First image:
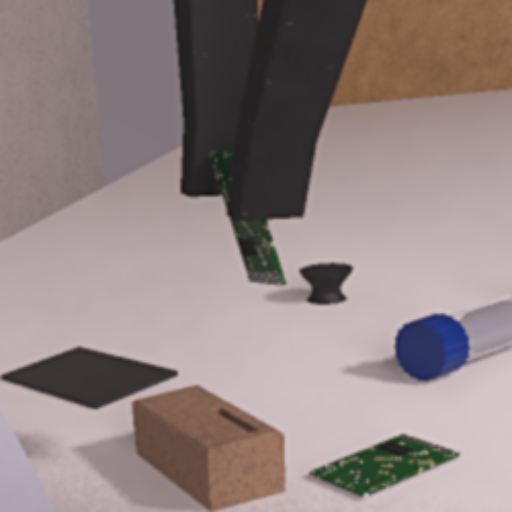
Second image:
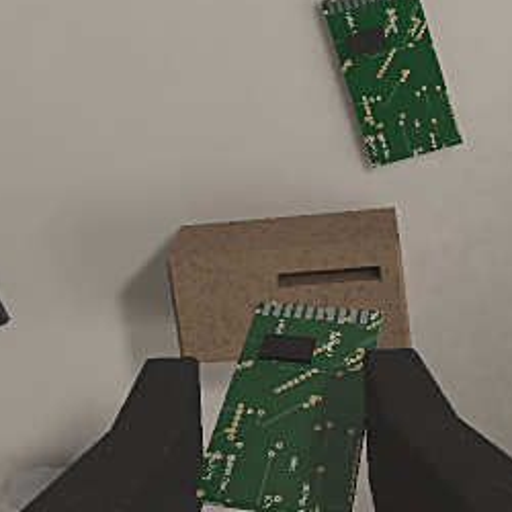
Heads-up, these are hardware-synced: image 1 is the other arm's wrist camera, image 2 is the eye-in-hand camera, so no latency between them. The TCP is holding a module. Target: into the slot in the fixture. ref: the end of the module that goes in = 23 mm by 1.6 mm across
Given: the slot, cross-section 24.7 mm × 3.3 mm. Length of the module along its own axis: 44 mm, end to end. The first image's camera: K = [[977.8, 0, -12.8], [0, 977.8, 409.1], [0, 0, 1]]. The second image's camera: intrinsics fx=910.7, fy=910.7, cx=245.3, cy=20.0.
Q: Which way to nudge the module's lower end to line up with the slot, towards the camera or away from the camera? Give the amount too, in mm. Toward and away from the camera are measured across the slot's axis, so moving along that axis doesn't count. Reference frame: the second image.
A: Away, 14.0 mm

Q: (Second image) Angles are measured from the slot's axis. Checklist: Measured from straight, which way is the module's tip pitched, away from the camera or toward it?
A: The tip is pitched 12° toward the camera.

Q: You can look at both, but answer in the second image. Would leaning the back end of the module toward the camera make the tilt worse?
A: No

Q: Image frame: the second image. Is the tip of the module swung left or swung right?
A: It's swung right.

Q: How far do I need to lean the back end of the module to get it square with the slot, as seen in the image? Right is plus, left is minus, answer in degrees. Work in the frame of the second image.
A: 8°

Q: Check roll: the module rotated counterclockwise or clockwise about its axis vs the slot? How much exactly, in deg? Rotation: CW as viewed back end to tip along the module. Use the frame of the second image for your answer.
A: Clockwise, 4°

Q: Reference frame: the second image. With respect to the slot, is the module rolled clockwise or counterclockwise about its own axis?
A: Clockwise
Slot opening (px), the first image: (234, 419)
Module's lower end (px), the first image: (267, 283)
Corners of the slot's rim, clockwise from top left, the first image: (211, 409), (219, 406), (258, 429), (249, 431)
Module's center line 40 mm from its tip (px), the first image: (230, 163)
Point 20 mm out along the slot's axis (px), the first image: (231, 362)
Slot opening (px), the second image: (327, 277)
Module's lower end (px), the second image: (319, 308)
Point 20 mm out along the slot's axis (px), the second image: (326, 318)
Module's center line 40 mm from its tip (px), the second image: (274, 485)
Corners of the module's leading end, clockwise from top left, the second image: (259, 300), (382, 310), (382, 317), (259, 307)
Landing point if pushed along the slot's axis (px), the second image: (324, 220)
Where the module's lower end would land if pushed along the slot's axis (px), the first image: (272, 410)

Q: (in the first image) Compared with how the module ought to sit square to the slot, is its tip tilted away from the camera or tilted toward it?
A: Toward it

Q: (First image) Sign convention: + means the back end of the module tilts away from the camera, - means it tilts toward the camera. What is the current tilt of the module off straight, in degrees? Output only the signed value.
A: +3
